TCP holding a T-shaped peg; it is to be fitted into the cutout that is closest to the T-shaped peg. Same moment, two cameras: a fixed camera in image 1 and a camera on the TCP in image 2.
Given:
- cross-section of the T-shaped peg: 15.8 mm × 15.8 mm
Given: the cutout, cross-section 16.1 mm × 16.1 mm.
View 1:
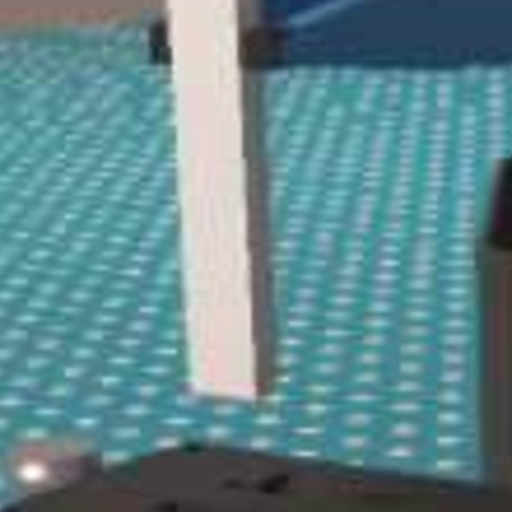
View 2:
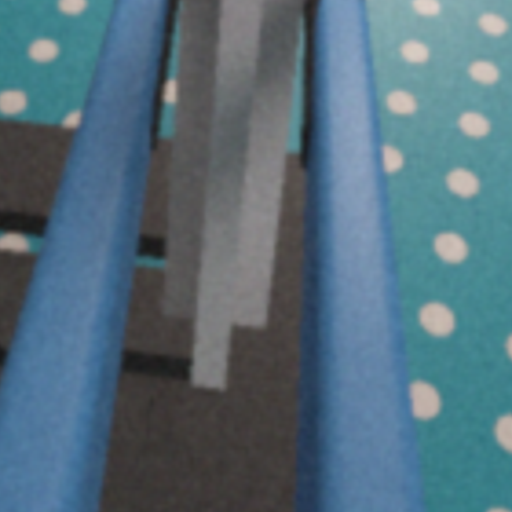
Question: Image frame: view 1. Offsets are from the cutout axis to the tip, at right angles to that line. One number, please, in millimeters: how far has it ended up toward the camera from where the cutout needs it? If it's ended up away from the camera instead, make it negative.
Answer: -3.6 mm
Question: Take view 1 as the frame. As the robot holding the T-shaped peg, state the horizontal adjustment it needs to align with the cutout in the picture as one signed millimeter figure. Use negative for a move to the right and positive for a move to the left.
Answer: -5.3 mm
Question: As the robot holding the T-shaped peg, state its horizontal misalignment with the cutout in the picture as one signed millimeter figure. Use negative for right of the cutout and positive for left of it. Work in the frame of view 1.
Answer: +5.3 mm
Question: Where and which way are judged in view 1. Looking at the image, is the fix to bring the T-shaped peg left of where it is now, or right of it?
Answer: The fix is to bring it right.
